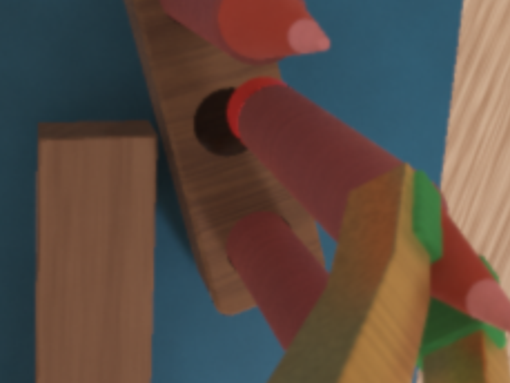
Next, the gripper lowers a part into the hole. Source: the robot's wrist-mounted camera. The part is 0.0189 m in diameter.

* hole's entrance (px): [229, 122]
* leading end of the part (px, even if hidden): [261, 110]
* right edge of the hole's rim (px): [264, 119]
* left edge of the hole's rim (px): [193, 125]
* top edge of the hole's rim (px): [228, 87]
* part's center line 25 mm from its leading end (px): [285, 130]
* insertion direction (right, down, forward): [-0.40, -0.13, 0.91]
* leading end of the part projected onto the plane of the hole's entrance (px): [251, 101]

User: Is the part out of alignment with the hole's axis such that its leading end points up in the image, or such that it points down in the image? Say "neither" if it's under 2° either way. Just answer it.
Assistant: neither

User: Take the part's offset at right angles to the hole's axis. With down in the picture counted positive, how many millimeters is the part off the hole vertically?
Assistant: -5.3 mm
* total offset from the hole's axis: 8.2 mm
